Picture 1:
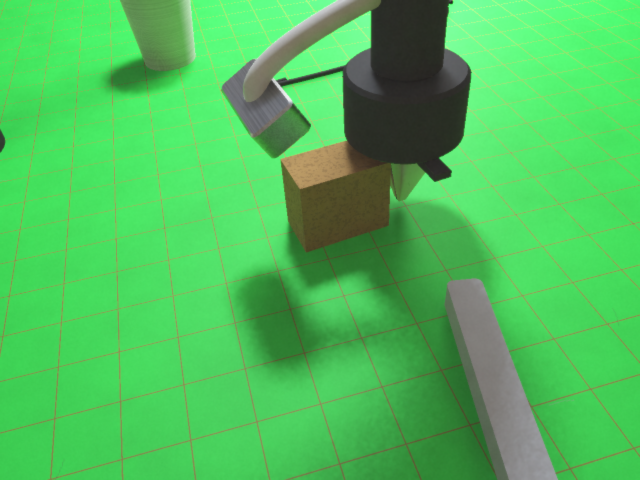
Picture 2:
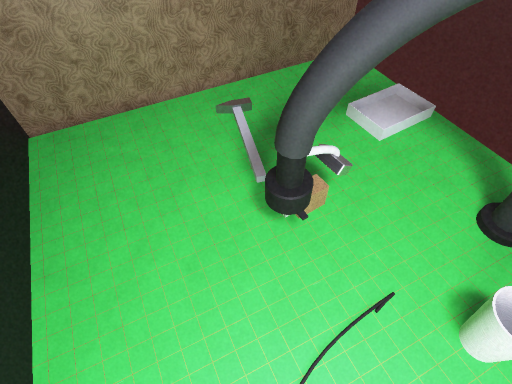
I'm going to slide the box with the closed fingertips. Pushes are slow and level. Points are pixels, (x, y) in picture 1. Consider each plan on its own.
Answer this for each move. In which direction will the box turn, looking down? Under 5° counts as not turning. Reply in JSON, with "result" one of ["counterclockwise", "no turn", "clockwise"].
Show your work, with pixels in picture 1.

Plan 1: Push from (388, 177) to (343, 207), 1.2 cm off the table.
Center of mass: (336, 193)
Looking along the push, its line passes 0.1 cm left of the center of mass.
That leaves almost no lever to turn it.
Answer: {"result": "no turn"}

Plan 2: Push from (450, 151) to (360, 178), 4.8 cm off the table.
Center of mass: (336, 193)
Looking along the push, its line passes 1.5 cm left of the center of mass.
Pushing on the left turns it clockwise.
Answer: {"result": "clockwise"}
